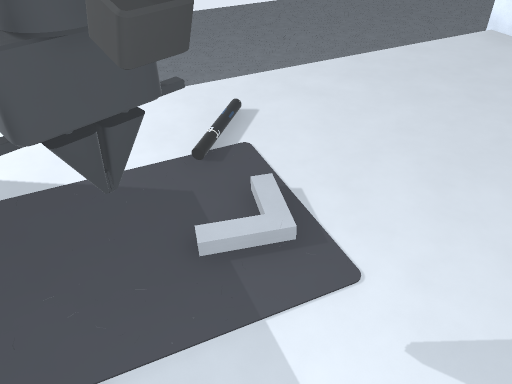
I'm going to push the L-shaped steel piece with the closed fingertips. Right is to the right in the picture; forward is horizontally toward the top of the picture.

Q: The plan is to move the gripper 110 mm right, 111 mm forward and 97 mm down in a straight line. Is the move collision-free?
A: No.
